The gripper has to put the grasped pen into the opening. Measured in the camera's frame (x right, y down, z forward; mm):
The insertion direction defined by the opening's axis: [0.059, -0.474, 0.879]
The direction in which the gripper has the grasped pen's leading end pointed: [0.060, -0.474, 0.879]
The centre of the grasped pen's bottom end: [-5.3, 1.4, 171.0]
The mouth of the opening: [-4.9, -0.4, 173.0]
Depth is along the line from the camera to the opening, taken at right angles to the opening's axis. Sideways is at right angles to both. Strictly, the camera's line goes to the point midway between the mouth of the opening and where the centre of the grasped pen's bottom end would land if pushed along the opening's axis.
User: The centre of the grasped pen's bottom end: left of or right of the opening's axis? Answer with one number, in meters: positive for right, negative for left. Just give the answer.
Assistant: 0.000
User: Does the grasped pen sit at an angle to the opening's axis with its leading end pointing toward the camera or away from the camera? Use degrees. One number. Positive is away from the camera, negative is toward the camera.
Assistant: 0
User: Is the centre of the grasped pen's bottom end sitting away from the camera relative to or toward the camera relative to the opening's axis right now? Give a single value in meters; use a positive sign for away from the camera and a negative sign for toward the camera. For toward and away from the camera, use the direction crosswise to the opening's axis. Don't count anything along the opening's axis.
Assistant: 0.001
